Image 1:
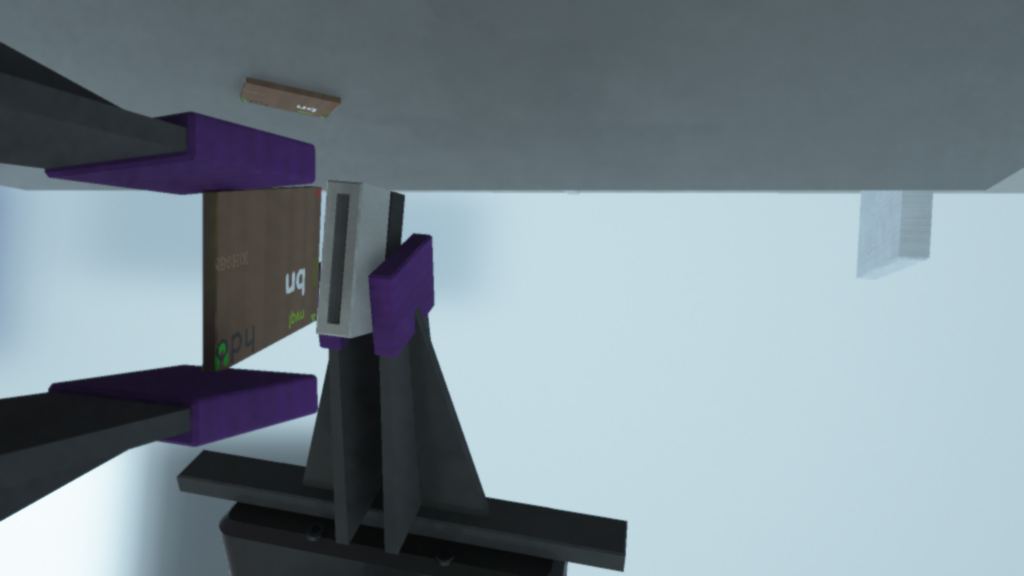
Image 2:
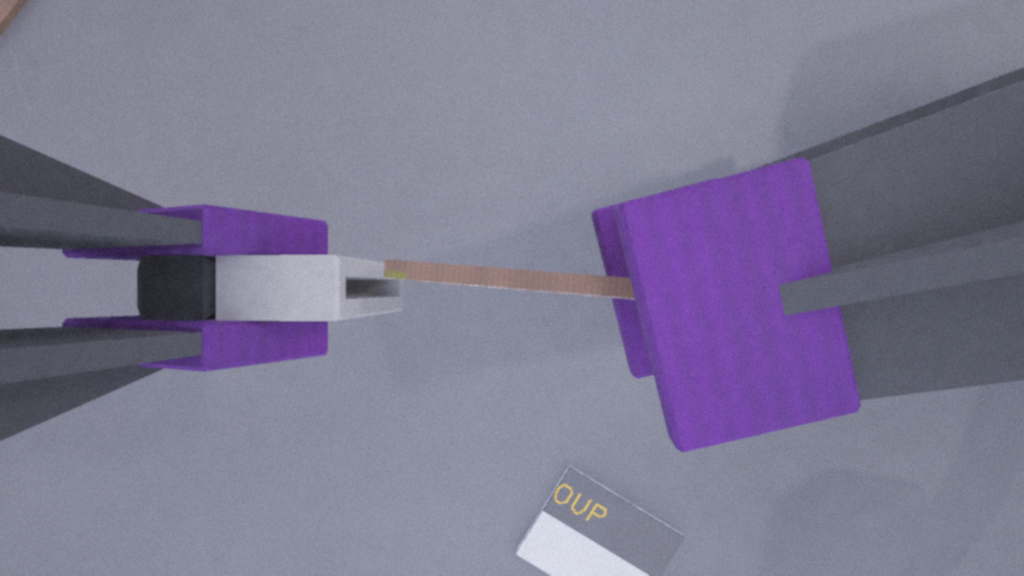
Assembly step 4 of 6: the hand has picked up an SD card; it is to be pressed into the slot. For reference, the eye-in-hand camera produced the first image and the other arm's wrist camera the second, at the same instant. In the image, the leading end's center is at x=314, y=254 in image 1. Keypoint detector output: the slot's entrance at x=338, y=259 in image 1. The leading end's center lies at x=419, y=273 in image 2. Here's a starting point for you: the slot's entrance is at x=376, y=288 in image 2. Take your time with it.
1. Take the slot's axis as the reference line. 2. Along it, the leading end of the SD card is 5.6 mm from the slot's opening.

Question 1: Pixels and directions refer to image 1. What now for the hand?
Tilt the SD card's back end 8 degrees up in the image and 4 degrees farther from the camera, pivoting on its leading end. Move the SD card 1 mm down in the image and 2 mm closer to the camera. Then slide it straight in.
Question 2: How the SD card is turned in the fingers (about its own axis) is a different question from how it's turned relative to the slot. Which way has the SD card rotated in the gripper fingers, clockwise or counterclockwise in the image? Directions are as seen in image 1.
Clockwise
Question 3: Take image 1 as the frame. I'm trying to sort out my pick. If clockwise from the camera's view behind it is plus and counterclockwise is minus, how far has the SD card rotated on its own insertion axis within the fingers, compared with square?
7°
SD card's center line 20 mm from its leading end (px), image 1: x=256, y=271
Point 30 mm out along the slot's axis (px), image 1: x=240, y=258
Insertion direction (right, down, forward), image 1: [0.18, -0.04, 0.98]
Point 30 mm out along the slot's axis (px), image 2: x=606, y=288
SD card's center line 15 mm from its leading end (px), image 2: x=531, y=282
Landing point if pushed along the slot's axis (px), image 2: x=378, y=273
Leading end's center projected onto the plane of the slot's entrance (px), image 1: x=328, y=254
